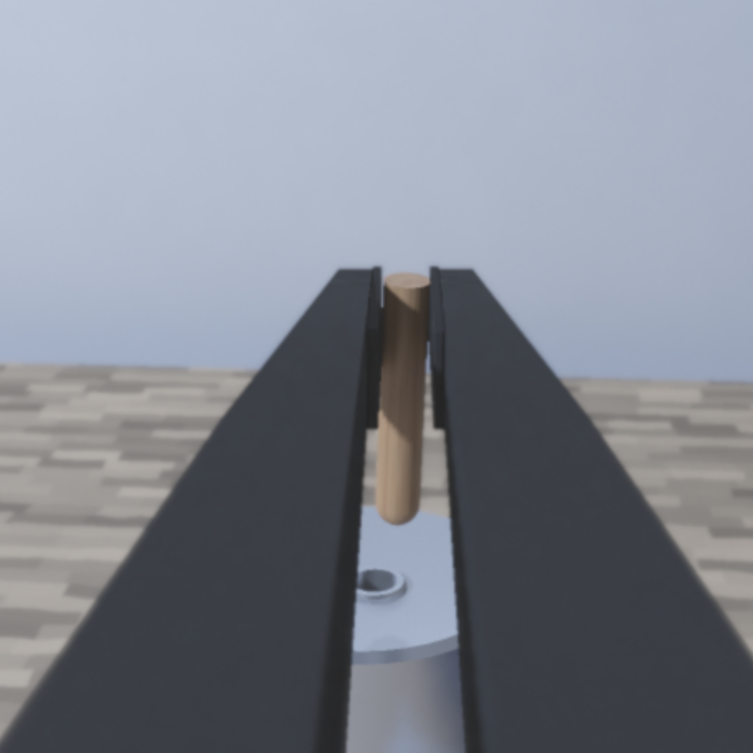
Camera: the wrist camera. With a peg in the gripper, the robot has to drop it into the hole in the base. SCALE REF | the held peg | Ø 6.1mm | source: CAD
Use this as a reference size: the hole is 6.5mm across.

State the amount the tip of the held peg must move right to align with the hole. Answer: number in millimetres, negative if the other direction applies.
-3.1
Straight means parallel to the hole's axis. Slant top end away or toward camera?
away
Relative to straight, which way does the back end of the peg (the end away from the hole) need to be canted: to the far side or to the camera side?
Far side
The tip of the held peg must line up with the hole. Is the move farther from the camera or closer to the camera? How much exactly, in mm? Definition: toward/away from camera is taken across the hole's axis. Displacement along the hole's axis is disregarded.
3.0 mm farther
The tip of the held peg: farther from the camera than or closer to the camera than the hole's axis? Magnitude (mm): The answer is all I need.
3.0 mm closer
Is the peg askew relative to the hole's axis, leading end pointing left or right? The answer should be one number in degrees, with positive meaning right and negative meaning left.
-2
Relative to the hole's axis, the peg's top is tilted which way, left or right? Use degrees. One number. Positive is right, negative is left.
+2
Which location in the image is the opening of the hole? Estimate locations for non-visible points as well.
[374, 580]
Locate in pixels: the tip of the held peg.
[397, 522]
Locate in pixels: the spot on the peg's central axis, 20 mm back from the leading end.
[402, 385]
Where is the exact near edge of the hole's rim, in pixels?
[374, 592]
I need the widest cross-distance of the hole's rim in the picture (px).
46
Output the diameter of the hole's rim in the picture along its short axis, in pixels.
23
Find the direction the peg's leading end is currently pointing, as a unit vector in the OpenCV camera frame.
[-0.04, 0.97, 0.24]
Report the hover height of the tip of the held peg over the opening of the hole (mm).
10.1
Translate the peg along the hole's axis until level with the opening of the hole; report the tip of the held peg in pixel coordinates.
[397, 591]
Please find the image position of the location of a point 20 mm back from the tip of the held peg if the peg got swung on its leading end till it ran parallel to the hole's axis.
[396, 382]
